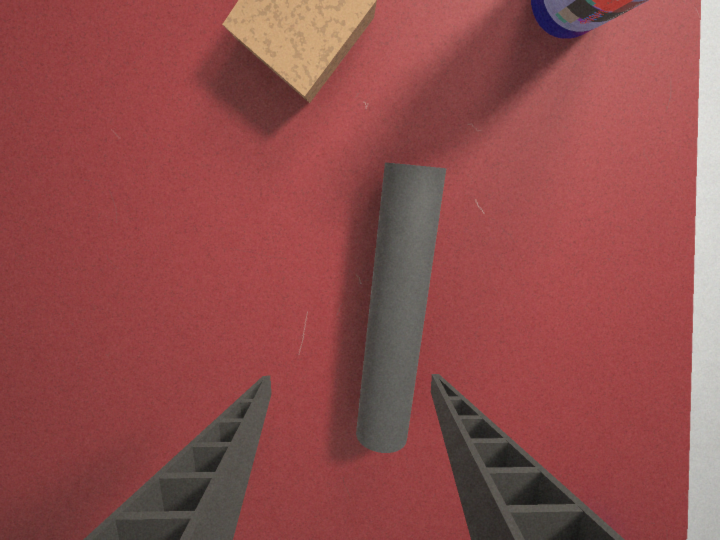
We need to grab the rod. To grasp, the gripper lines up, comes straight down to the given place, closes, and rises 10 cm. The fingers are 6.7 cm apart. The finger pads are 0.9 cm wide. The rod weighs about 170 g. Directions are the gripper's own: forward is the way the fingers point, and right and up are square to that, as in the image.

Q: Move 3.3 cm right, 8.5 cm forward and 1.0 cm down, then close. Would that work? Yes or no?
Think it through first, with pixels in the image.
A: Open fingertips: [349, 326] and [456, 325]
Their height above the table: 2.9 cm
Way in: clear.
The fingers overlap it by 0.7 cm from their tips.
They meet a corner or a slope.
That's too steep for friction to hold.
Answer: No
